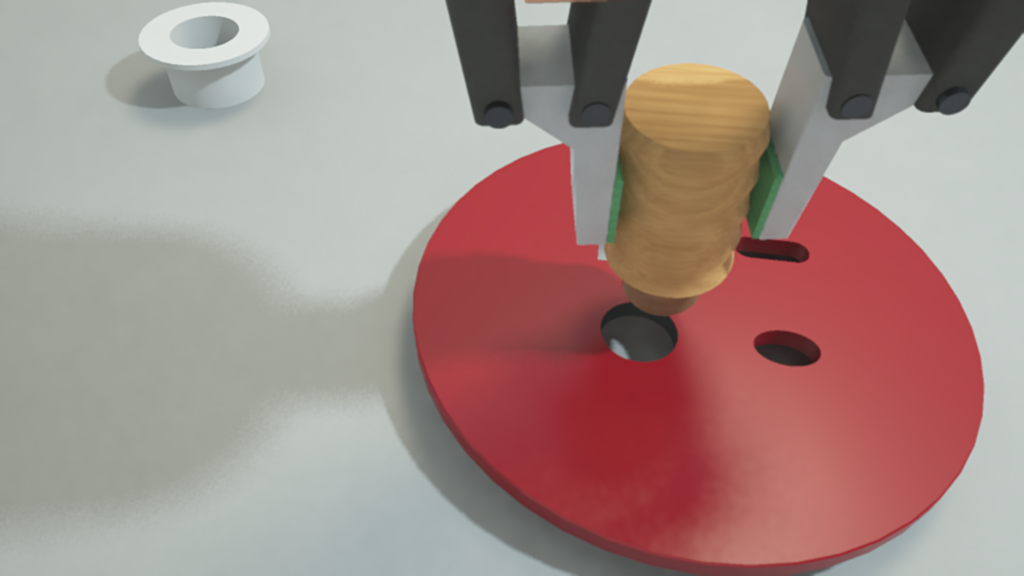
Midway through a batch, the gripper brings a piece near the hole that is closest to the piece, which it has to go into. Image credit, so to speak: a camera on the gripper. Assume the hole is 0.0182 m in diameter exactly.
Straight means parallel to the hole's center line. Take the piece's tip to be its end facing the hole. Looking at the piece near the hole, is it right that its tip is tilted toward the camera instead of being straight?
No
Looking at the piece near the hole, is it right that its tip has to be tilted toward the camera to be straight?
Yes
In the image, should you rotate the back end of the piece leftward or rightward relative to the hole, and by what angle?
Rightward, 2.4°
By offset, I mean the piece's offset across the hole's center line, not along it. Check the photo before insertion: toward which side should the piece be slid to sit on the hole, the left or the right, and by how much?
The left, 2.3 mm
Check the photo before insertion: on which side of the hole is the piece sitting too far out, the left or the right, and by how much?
The right, 2.3 mm
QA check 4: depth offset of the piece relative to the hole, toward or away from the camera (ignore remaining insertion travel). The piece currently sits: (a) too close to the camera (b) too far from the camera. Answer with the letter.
b
